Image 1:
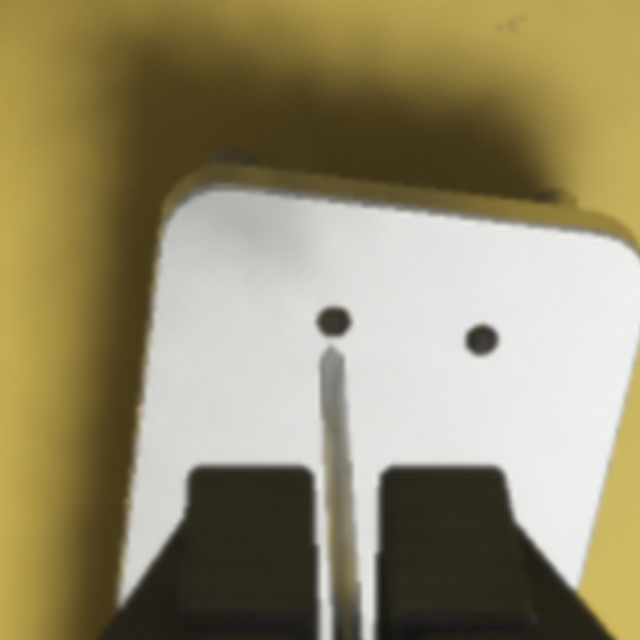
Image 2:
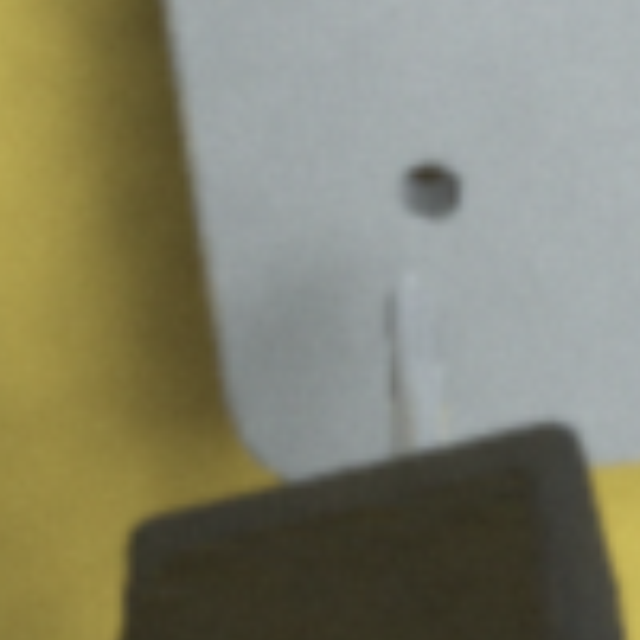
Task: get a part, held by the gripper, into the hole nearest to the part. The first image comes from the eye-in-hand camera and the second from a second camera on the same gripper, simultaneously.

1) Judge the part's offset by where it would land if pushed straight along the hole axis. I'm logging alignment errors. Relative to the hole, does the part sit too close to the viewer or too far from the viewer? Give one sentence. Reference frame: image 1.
It sits too close to the viewer.
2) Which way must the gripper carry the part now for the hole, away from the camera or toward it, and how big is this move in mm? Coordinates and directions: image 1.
Away from the camera, 1.2 mm.
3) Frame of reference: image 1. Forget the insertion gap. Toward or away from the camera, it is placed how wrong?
Too much toward the camera
